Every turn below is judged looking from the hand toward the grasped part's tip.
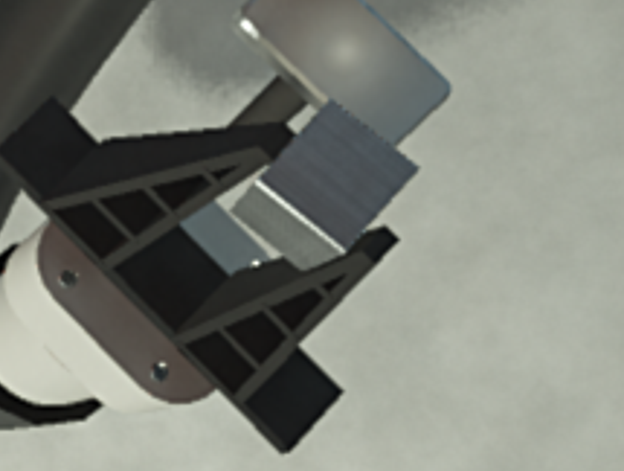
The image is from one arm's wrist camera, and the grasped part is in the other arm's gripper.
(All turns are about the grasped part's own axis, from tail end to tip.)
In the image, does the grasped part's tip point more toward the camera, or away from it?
toward
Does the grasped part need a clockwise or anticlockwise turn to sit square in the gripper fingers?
anticlockwise
